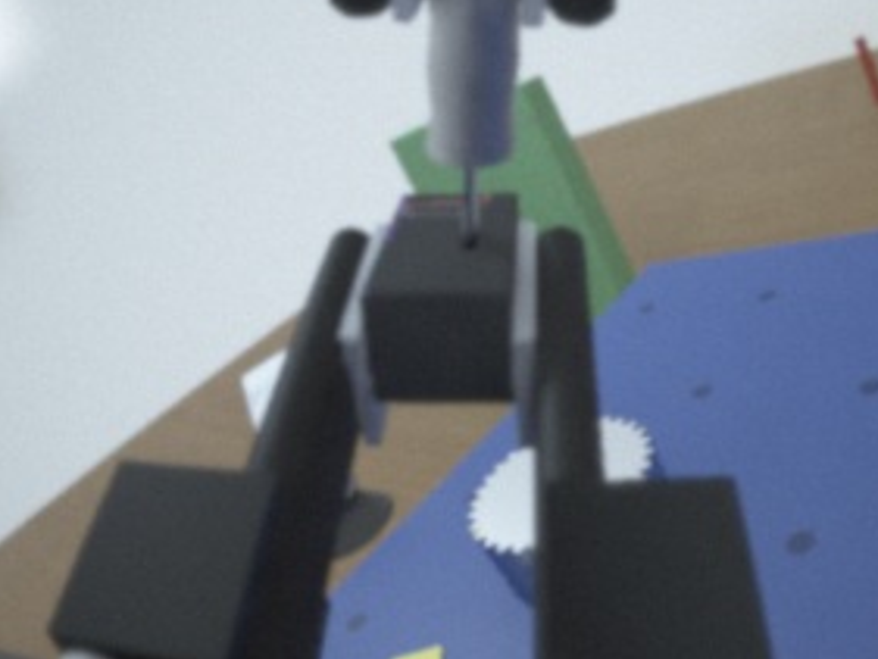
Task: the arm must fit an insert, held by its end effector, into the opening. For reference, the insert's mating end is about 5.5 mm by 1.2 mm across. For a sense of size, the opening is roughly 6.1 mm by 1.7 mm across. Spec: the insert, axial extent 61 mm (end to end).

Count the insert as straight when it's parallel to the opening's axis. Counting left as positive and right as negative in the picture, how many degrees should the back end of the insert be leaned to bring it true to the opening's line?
2.7°

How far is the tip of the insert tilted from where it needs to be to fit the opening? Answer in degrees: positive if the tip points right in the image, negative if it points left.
-2.7°

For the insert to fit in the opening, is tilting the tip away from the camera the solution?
No
